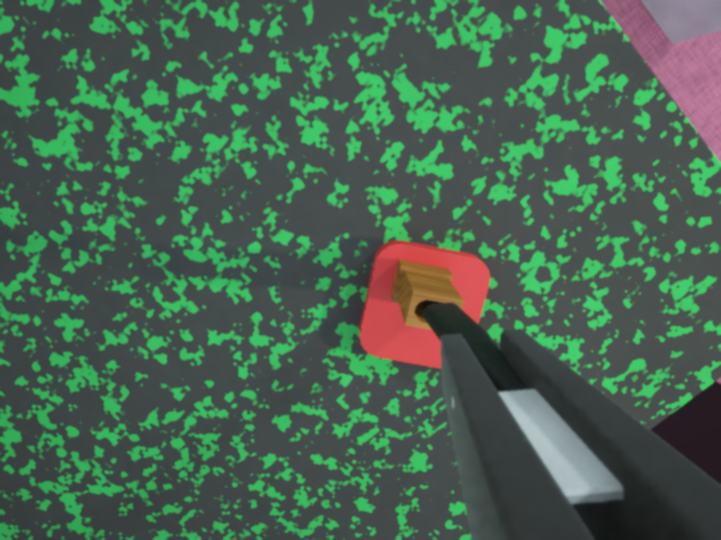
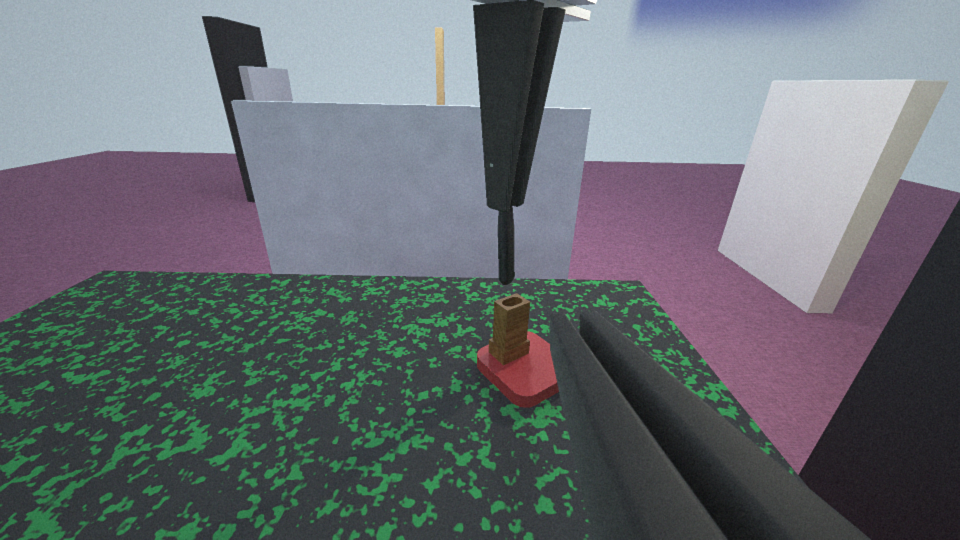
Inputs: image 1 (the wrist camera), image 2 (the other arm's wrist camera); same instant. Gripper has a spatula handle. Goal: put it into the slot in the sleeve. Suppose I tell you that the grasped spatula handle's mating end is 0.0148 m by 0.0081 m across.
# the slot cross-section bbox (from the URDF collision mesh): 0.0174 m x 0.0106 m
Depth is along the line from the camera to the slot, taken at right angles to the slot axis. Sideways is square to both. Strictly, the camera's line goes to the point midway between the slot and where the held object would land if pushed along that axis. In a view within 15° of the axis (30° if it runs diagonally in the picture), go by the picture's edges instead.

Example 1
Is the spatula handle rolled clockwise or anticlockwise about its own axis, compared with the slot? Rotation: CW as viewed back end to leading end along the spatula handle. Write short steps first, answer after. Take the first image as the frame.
Across its leading end, its midline runs from [428, 311] to [450, 309]
Matched to the slot, that would run from [428, 308] to [450, 312]
So it's rolled about 16° anticlockwise
Final answer: anticlockwise
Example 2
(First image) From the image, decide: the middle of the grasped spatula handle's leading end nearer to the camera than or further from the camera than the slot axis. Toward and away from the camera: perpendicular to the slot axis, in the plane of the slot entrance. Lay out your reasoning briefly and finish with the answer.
The first image: leading end at [439, 310], slot at [434, 313]
The second image: leading end at [506, 282], slot at [512, 301]
Let g be the gap along the axis, d the offset away from the first image's camera, and s the offset to the right in the first image
s ≈ 2.3 mm
In the first image it looks 0.1 mm out along the axis: 0.37 g + 0.93 d - 0.01 s = 0.1
In the second image it looks 13.7 mm out along the axis: 0.86 g - 0.09 d + 0.5 s = 13.7
Solving: g = 14.0 mm, d = -5.4 mm
Final answer: nearer
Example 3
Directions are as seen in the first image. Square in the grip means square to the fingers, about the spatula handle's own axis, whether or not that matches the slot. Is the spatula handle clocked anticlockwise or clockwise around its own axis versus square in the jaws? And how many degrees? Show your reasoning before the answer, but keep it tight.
Across its leading end, its midline runs from [428, 311] to [450, 309]
Square in the fingers, that would run from [428, 311] to [450, 310]
So it's rolled about 0°
Final answer: 0 degrees
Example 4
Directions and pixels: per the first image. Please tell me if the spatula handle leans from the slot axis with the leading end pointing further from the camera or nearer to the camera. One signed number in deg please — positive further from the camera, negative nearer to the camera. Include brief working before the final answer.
If it were straight, the spatula handle would be seen about 22° from end-on
It's seen about 18° from end-on
Its back end leans 22 - 18 = 4° nearer to the camera, so its leading end points further from the camera
Final answer: 4
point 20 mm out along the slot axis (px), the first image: [442, 330]
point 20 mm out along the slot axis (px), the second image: [513, 278]
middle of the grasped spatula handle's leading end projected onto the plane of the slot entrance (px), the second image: [505, 298]
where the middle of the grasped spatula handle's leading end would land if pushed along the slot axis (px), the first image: [433, 300]
